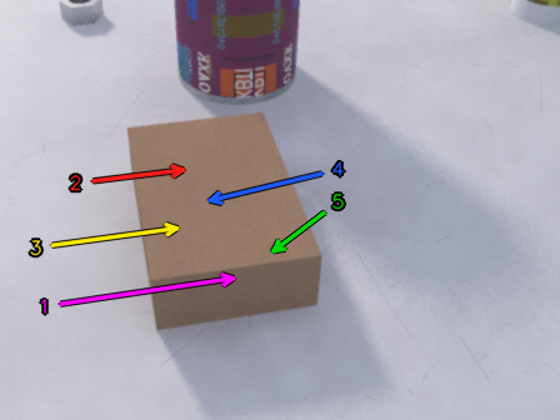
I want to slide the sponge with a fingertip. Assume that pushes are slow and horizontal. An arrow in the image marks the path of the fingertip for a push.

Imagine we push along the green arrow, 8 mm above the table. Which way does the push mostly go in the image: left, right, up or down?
left

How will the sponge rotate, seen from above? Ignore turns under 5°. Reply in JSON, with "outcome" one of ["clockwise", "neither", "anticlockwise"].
{"outcome": "clockwise"}
